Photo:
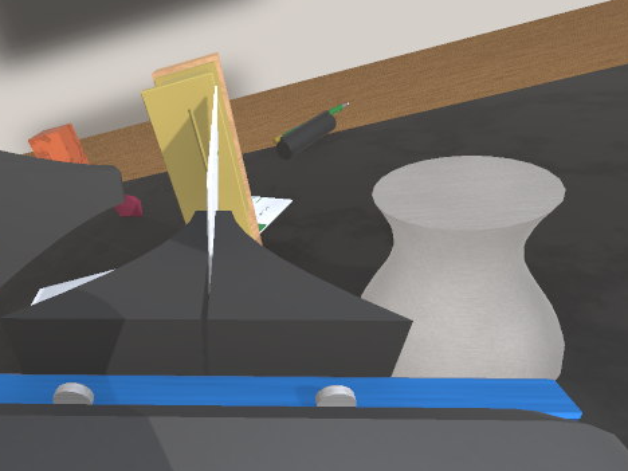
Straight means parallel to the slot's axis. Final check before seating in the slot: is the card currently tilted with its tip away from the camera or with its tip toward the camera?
It is tilted with its tip 2° toward the camera.
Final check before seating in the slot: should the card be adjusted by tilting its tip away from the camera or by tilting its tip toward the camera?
It should be adjusted by tilting its tip 2° away from the camera.
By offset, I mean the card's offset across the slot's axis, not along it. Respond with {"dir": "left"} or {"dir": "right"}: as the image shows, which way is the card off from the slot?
{"dir": "right"}
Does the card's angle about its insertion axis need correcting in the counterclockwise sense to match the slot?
Yes.
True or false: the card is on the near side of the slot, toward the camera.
True
